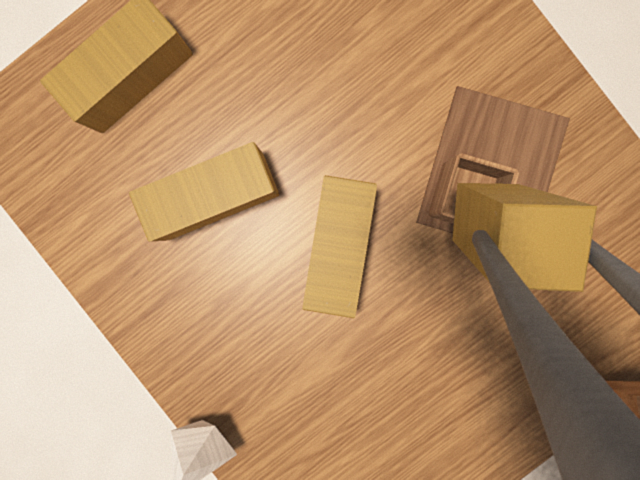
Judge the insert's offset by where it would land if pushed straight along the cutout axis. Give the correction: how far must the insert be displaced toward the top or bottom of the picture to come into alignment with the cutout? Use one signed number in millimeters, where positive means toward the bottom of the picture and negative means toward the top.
-11.8 mm

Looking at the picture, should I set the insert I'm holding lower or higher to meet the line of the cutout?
higher

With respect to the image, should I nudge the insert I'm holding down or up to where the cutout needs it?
up

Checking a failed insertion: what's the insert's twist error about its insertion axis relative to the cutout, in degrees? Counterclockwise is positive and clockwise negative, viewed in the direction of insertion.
15°

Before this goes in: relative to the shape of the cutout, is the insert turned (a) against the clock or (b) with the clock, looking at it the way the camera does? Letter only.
a

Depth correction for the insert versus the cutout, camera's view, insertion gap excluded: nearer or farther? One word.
farther

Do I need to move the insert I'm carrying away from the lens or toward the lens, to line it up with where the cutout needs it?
I need to move it away from the lens.

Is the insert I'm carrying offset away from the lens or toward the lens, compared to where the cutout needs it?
It's offset toward the lens.

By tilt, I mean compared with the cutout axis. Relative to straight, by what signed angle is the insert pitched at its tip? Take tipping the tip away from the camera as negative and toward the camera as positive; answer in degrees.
-7°

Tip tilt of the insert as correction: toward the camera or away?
As correction, the tip should be tilted 7° toward the camera.

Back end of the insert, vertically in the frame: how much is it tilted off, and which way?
11°, down

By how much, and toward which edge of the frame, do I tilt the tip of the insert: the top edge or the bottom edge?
11° toward the bottom edge

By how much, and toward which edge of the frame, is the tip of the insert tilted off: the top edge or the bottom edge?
11° toward the top edge
